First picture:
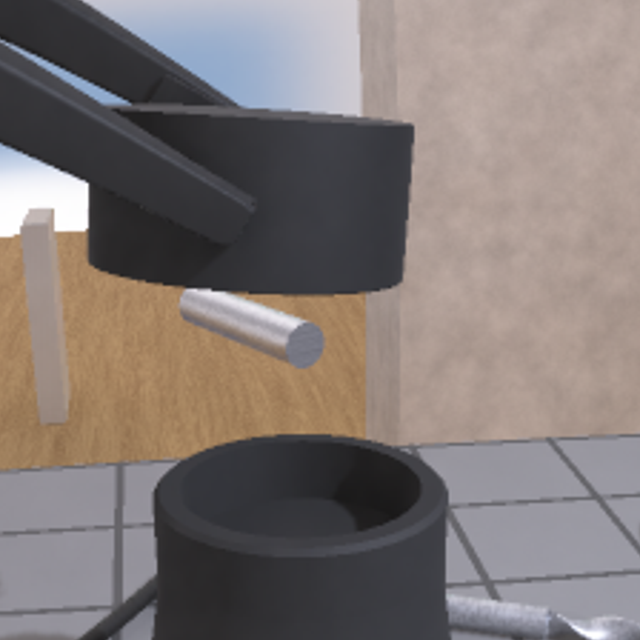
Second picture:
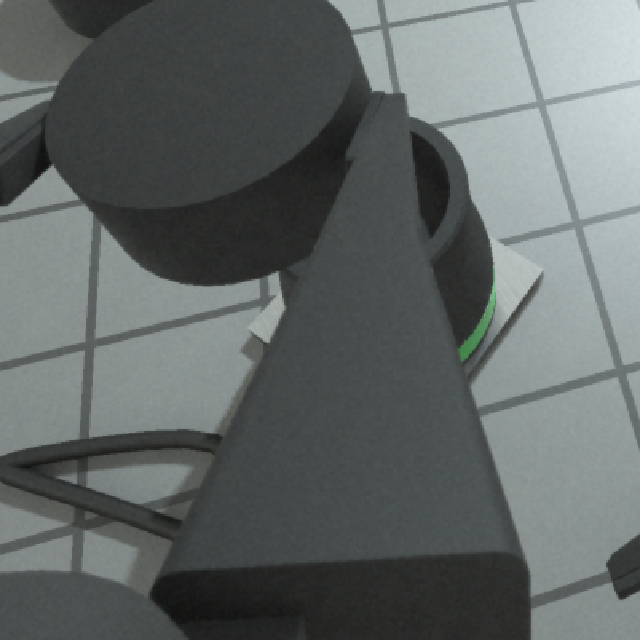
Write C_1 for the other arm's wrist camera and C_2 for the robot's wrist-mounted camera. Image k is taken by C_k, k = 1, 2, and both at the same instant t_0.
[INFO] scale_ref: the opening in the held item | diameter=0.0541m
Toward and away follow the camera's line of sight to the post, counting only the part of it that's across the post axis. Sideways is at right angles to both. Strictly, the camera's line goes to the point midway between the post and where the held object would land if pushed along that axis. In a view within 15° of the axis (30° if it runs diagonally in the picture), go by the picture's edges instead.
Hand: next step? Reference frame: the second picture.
Swing the held item's rear end 2° right and 7° to the near side, pivoting on its bottom. Move the held item 2.0 cm right and 0.2 cm to the far side. Then slide it straight on.
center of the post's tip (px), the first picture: [300, 484]
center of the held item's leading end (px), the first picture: [245, 265]
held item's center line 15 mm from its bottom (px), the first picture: [249, 184]
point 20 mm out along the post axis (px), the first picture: [298, 378]
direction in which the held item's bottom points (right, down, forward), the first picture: [-0.03, 0.93, 0.37]
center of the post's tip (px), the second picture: [365, 195]
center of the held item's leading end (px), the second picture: [252, 164]
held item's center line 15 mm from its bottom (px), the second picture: [228, 121]
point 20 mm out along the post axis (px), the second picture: [351, 155]
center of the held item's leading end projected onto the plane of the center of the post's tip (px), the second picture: [289, 237]
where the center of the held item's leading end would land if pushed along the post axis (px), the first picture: [252, 447]
